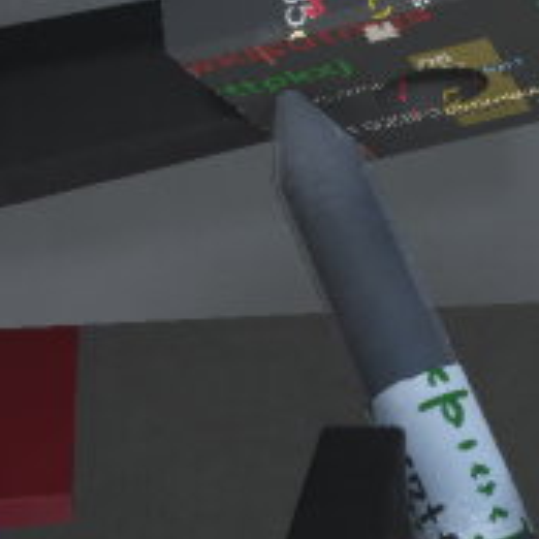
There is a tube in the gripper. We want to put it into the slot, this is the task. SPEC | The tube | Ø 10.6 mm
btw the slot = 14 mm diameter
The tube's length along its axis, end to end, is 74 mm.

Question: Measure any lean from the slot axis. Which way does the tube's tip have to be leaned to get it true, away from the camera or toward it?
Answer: Toward
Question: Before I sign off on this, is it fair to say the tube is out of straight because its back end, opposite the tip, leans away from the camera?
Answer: No
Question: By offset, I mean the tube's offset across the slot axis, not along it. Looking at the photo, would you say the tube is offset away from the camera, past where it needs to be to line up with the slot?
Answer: No
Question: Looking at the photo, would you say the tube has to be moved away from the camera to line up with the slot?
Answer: Yes
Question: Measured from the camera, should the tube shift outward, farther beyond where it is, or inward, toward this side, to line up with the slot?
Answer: Outward
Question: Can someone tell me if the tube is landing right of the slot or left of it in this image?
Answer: It's landing left of it.
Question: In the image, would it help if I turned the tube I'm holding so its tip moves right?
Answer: Yes
